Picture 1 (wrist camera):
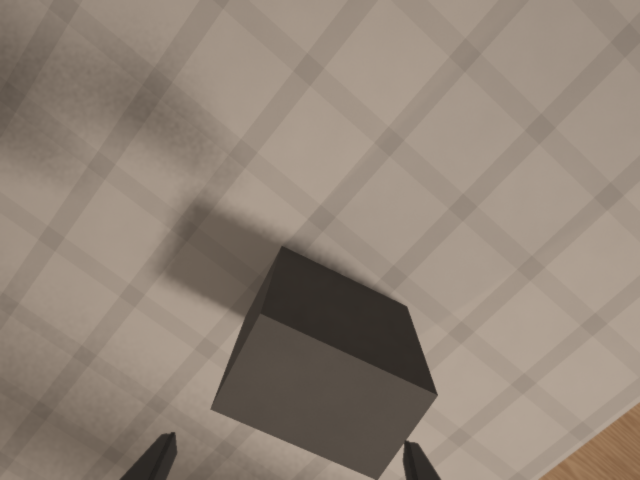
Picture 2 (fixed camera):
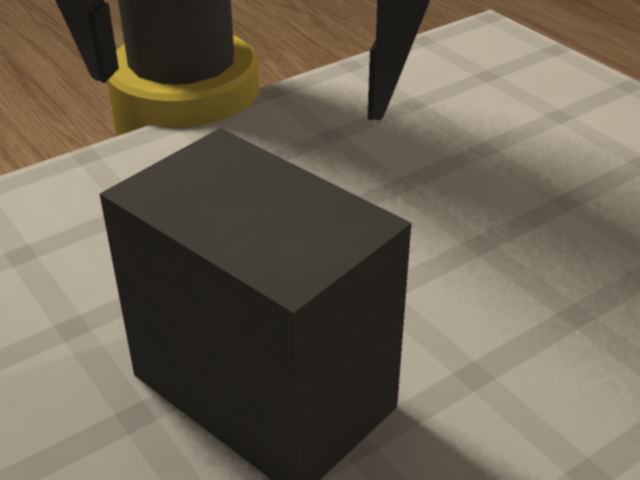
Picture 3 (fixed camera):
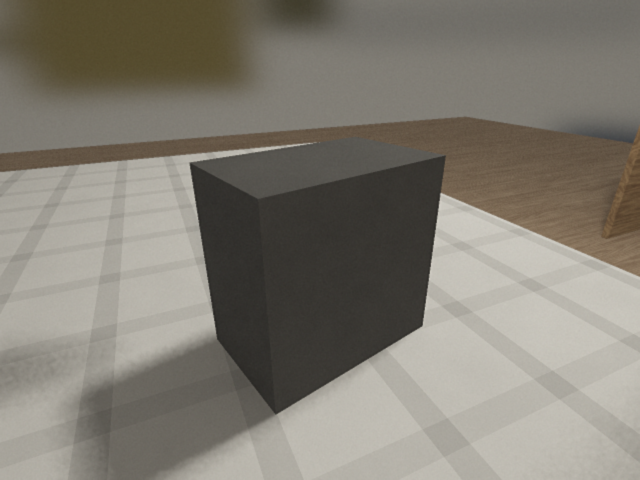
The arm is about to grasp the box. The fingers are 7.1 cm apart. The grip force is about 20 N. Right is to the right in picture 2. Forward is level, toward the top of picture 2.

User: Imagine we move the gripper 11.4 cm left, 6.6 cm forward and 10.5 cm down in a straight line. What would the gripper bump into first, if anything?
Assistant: The box
